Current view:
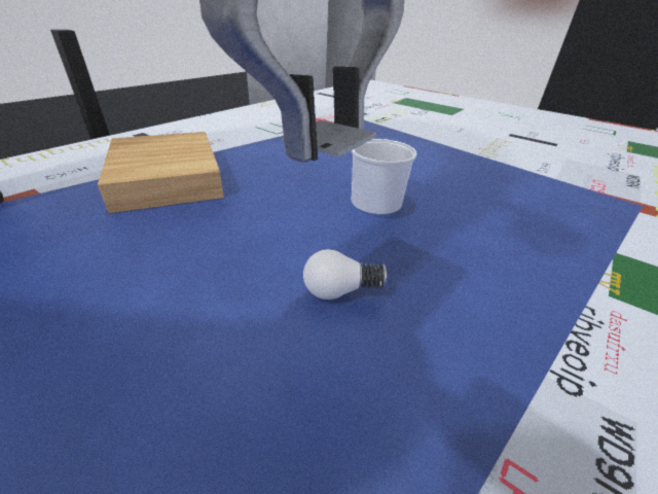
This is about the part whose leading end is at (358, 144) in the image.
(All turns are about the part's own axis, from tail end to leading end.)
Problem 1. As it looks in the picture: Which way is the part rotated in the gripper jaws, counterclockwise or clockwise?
Counterclockwise
